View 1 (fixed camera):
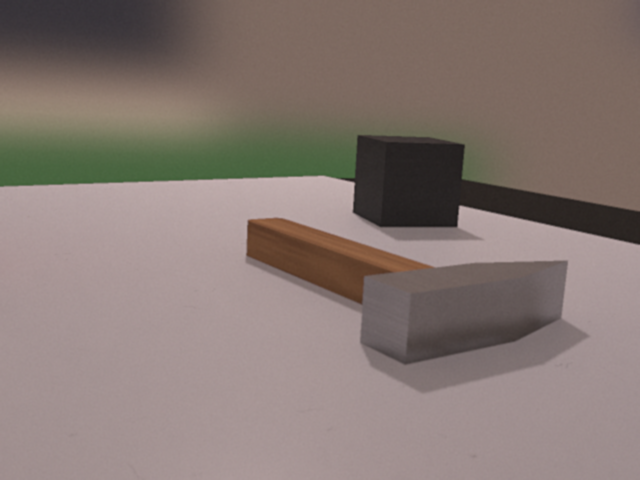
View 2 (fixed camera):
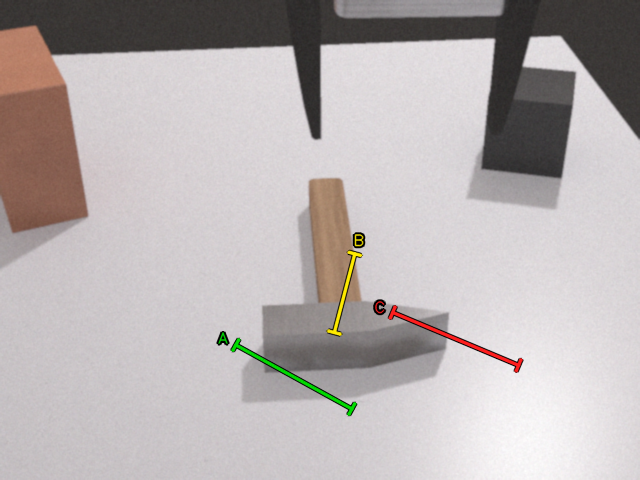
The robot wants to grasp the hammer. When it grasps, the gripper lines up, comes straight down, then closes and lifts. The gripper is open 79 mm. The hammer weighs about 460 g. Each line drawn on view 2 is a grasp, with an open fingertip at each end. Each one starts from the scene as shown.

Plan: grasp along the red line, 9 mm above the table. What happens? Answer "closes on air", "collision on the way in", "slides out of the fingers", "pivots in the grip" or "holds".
slides out of the fingers

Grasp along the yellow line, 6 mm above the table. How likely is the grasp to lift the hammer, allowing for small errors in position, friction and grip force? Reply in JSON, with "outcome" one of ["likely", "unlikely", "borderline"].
{"outcome": "unlikely"}
